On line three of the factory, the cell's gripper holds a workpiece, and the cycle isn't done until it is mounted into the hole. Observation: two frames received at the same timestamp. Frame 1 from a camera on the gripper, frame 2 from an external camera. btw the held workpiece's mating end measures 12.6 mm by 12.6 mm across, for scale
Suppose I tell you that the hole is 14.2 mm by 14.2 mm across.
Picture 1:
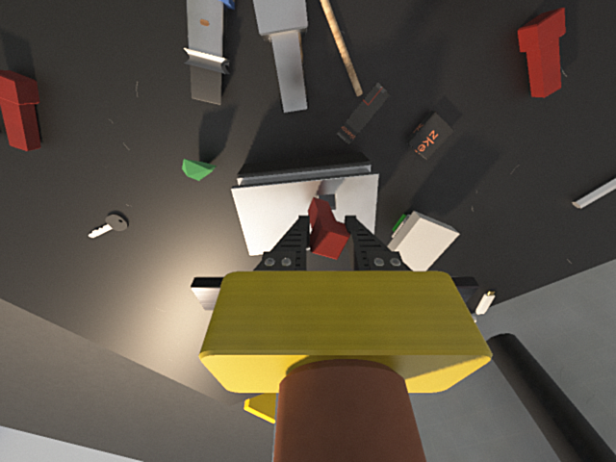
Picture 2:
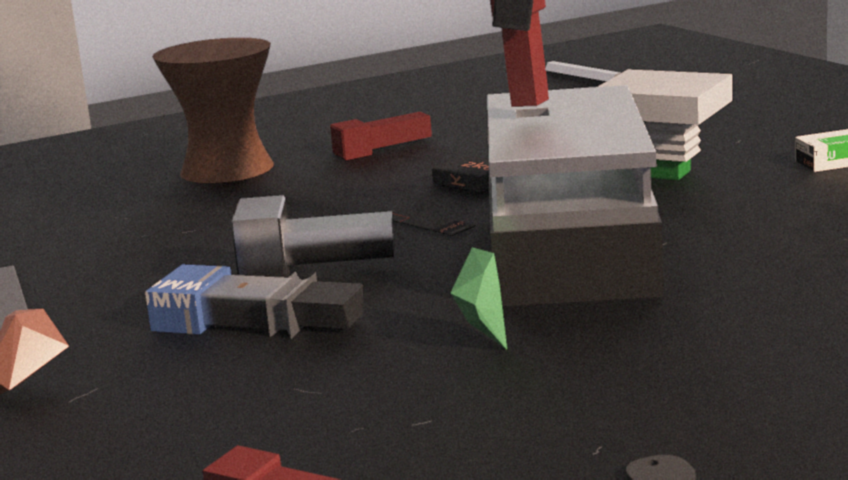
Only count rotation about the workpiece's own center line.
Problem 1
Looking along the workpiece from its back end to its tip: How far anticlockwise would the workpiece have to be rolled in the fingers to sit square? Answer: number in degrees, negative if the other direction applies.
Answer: +22
